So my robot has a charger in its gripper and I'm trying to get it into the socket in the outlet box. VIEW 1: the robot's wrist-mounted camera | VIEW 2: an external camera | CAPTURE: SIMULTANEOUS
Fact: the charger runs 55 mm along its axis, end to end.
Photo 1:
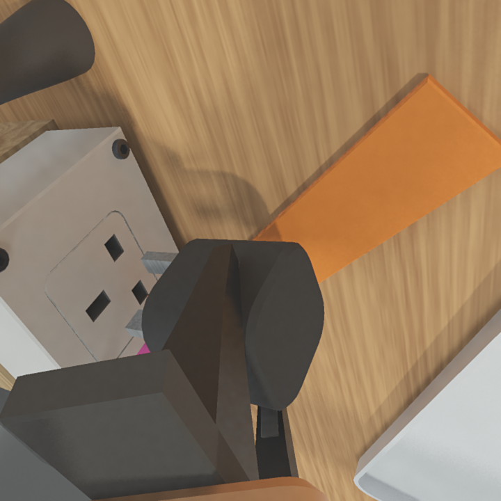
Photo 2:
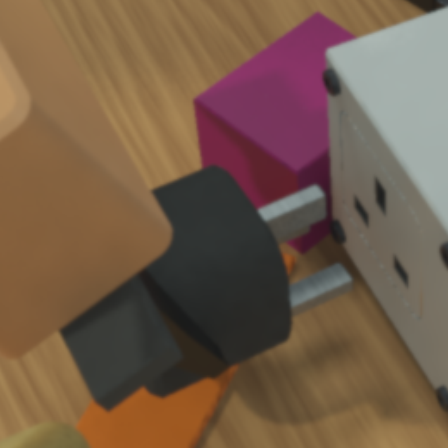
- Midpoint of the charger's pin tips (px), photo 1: (146, 305)
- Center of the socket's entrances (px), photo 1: (111, 289)
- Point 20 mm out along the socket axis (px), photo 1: (157, 297)
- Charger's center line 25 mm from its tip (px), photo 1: (205, 313)
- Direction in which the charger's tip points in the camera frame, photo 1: [-0.86, -0.04, 0.52]
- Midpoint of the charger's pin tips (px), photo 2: (323, 221)
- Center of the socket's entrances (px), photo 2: (380, 216)
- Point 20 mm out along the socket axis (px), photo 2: (306, 244)
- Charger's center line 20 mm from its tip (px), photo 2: (250, 253)
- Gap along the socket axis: 13.3 mm
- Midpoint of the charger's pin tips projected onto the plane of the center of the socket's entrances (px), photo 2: (372, 202)
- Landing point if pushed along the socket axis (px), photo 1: (116, 299)

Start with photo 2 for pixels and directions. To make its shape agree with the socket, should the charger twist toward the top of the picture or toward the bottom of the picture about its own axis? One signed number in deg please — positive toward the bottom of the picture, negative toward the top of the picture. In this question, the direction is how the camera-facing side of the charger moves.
1

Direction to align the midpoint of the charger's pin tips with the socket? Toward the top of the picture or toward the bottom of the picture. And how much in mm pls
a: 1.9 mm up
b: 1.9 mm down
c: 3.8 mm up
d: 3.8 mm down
d

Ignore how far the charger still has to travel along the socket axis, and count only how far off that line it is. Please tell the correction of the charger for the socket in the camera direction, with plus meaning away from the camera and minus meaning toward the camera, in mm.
-2.5 mm

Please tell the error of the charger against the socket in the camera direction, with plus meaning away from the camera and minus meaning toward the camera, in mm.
+2.5 mm

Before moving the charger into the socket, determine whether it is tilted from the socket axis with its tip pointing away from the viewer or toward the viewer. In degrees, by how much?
2 degrees away
